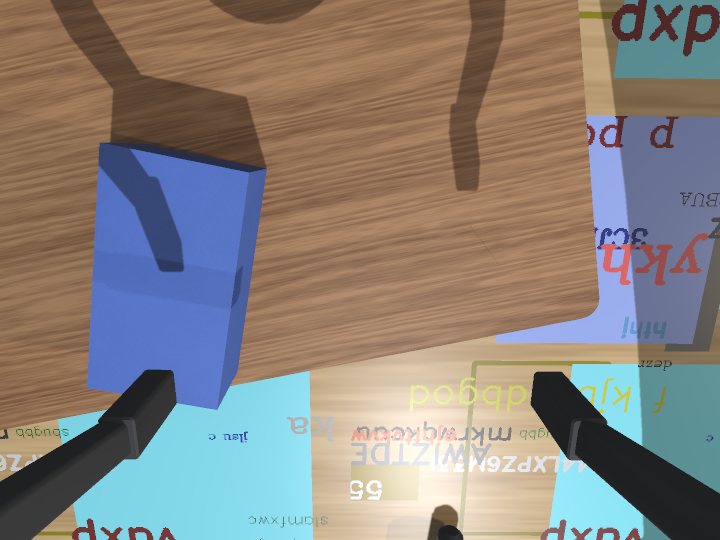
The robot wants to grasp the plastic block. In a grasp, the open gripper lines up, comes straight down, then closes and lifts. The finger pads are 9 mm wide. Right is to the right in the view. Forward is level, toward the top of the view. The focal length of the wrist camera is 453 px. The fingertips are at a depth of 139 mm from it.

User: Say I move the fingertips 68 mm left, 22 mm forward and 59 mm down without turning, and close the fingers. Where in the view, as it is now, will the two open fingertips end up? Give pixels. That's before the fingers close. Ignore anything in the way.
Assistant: [61, 269] and [321, 270]

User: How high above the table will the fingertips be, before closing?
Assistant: 11 mm

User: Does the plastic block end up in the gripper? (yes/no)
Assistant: yes

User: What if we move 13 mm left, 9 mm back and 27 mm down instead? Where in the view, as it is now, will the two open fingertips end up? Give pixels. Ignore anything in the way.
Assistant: [170, 371] and [466, 372]

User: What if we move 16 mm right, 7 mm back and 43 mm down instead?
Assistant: [259, 348] and [530, 349]
